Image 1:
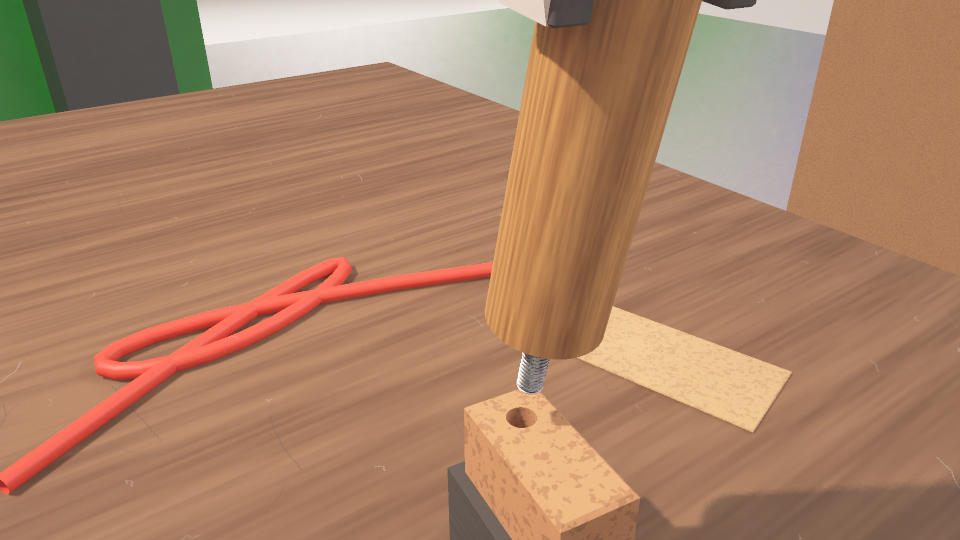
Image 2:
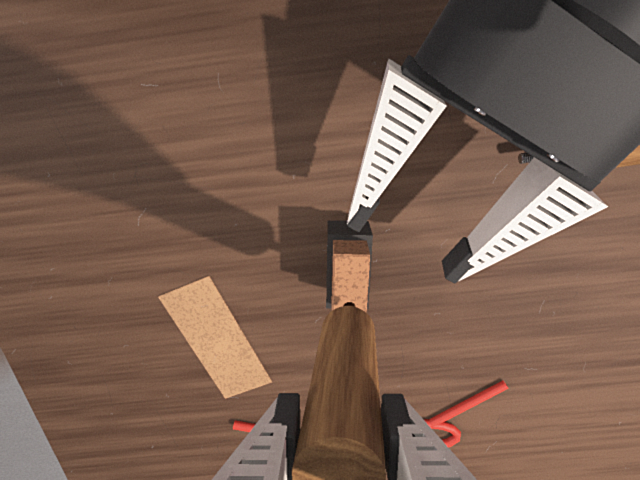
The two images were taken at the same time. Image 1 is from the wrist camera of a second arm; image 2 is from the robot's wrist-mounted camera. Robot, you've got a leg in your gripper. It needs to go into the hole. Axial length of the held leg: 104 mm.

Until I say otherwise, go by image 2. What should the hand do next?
Swing the leg's rear end 3.5° right and 8.5° to the far side, pivoting on its tip. Shift the leg 0.002 m to the far side. Then slide it straight in.
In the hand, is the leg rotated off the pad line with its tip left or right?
right
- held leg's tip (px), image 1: x=529, y=385
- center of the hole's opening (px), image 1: x=521, y=417
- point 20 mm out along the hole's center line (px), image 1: x=523, y=344
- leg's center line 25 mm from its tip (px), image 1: x=550, y=294
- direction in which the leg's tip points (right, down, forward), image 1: [-0.13, 0.82, 0.56]
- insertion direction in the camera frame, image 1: [0.00, 0.87, 0.49]
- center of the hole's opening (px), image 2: x=349, y=307
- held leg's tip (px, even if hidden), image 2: x=349, y=314
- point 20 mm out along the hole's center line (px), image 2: x=351, y=328
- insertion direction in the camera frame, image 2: [0.00, -0.36, 0.93]
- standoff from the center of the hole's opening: 0.010 m
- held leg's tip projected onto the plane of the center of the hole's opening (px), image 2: x=348, y=304
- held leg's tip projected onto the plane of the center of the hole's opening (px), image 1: x=527, y=421
